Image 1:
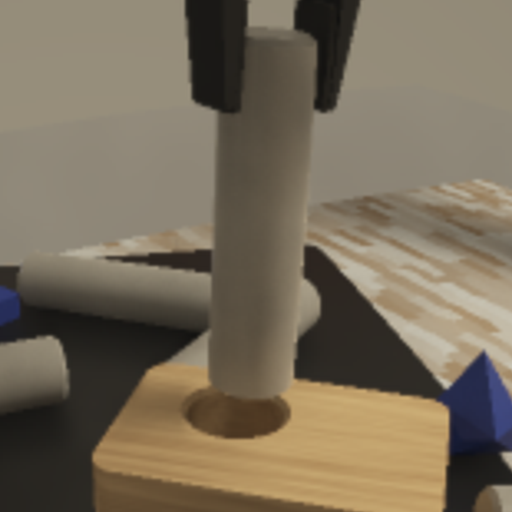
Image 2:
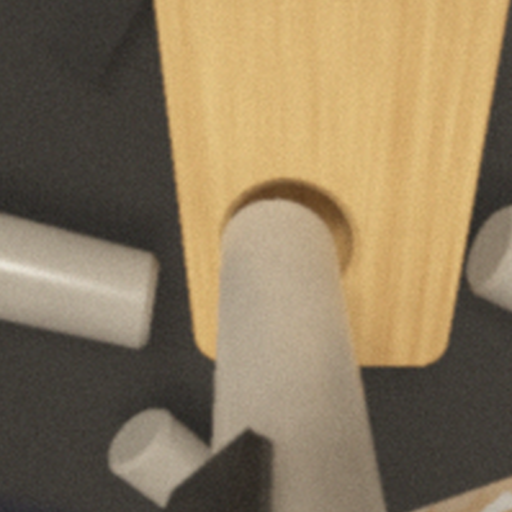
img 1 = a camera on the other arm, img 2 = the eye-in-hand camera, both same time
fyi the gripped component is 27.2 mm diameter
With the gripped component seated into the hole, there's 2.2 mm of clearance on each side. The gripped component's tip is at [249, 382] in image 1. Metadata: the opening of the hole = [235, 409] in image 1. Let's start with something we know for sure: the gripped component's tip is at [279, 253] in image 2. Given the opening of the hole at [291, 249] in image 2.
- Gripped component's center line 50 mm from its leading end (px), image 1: [259, 233]
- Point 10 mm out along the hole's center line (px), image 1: [236, 382]
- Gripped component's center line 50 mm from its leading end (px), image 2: [288, 376]
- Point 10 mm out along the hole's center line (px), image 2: [293, 269]
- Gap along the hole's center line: 9 mm
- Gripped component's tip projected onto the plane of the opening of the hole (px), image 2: [278, 235]
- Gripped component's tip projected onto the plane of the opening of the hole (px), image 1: [248, 406]
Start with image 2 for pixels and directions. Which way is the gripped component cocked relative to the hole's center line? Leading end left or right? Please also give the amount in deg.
Left, 1 degree
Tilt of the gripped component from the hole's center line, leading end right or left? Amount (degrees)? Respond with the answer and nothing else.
Left, 1 degree
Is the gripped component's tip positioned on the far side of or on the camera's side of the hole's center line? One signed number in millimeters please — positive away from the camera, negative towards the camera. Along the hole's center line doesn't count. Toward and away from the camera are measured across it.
-4
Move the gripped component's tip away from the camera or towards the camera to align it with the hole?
Away
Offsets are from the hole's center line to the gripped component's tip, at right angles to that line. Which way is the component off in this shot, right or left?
It's off to the left.
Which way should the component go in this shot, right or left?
It should go right.
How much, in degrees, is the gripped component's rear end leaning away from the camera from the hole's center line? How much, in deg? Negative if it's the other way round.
-2
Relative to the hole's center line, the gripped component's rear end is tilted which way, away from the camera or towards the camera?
Towards
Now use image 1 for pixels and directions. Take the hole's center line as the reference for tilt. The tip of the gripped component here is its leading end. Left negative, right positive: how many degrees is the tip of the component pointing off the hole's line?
-2°
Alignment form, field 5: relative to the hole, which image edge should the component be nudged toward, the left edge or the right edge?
Left edge
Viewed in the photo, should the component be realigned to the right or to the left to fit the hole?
Left
